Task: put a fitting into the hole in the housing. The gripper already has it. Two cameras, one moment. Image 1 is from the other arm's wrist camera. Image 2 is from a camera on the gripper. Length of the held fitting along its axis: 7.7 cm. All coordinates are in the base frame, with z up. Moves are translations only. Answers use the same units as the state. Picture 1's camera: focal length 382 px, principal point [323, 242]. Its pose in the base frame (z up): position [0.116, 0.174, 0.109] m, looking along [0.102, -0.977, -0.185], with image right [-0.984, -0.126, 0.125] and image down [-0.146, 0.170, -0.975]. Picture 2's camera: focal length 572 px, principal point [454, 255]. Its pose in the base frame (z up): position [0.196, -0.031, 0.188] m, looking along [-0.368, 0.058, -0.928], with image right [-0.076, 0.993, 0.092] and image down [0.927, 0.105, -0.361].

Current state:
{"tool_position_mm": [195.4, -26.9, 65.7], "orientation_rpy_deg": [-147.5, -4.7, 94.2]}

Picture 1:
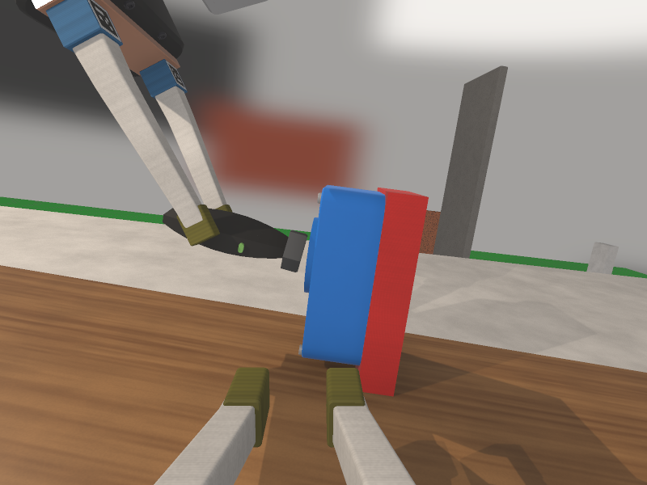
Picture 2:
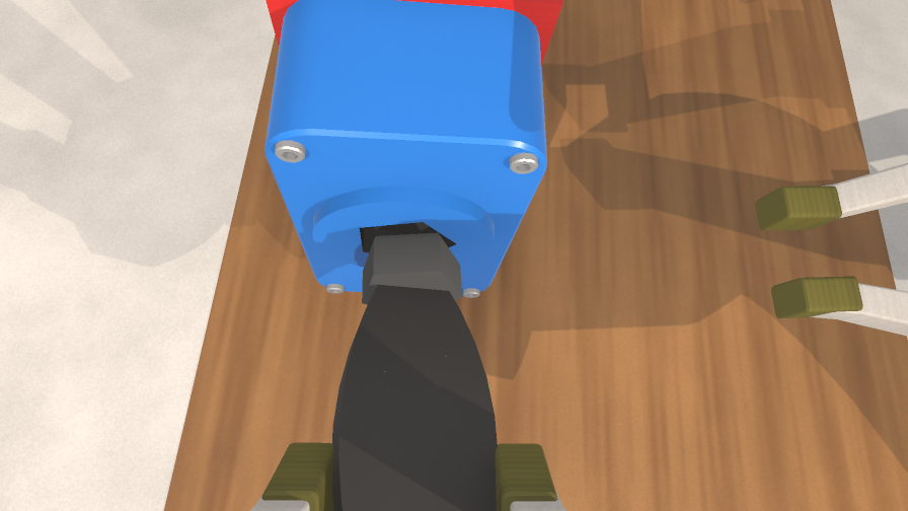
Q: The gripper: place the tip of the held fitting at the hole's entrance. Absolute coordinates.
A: [191.7, -28.7, 64.6]
